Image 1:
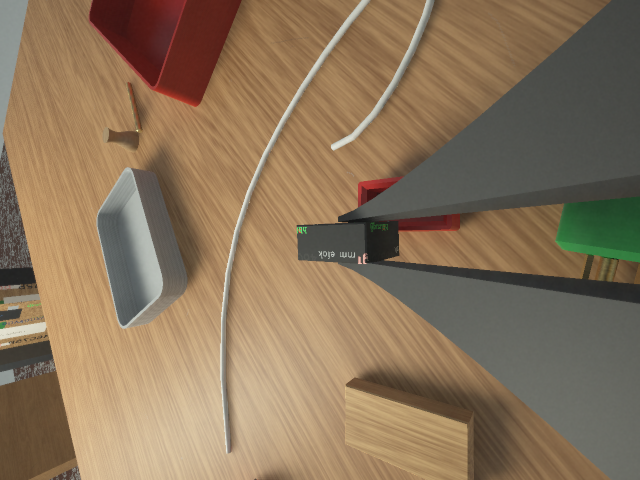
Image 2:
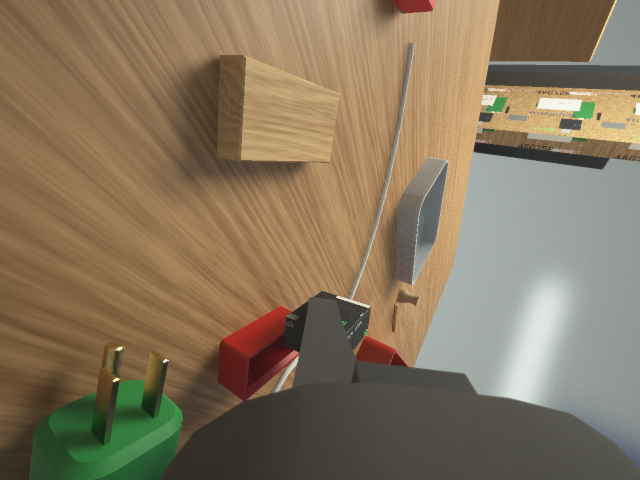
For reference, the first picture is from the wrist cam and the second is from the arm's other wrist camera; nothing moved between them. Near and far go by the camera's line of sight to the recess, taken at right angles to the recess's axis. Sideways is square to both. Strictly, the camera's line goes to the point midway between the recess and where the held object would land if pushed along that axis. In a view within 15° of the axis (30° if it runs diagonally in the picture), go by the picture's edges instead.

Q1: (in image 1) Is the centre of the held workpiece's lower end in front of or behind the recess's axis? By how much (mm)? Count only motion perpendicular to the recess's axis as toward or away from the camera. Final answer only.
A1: 14.3 mm behind

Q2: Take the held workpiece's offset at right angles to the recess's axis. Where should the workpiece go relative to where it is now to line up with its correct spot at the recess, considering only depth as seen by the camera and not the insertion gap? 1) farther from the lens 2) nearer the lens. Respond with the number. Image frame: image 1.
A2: 2

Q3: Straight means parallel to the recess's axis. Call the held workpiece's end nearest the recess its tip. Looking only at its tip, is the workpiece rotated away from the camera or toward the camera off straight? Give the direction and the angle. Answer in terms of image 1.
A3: Toward the camera, 2.0°

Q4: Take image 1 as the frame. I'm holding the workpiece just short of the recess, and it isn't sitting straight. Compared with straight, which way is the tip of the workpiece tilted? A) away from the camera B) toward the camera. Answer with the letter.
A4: B

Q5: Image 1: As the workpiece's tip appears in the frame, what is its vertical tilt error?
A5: Tip tilted up

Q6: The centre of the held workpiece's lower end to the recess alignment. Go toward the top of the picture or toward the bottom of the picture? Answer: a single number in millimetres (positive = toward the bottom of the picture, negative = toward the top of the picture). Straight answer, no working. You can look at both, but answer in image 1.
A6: -18.1

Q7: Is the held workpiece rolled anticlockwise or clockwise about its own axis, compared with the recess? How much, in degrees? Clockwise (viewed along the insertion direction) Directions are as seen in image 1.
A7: 0.0 degrees

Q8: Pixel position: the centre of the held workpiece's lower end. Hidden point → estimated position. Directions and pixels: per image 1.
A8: [365, 238]

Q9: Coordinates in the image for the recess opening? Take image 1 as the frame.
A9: [400, 203]

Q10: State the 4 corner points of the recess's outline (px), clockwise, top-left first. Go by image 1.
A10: [364, 188], [442, 180], [442, 220], [364, 223]

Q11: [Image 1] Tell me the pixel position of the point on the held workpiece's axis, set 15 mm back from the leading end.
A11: [348, 240]

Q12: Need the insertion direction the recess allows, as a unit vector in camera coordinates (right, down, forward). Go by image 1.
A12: [0.58, 0.01, 0.81]

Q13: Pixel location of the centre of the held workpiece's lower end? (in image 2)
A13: [303, 315]

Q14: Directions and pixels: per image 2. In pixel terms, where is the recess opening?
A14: [277, 355]

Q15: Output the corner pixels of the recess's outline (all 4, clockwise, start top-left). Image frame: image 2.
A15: [252, 360], [300, 325], [297, 351], [249, 391]

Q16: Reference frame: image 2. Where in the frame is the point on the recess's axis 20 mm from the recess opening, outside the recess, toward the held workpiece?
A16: [310, 376]

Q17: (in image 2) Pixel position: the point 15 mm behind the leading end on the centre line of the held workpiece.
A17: [329, 325]

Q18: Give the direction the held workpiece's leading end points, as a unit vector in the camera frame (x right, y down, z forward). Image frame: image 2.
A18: [-0.87, -0.20, 0.46]

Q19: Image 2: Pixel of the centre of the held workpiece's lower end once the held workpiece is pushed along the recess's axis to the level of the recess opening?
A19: [301, 314]

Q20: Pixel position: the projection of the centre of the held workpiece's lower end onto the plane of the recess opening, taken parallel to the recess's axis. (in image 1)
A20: [366, 238]
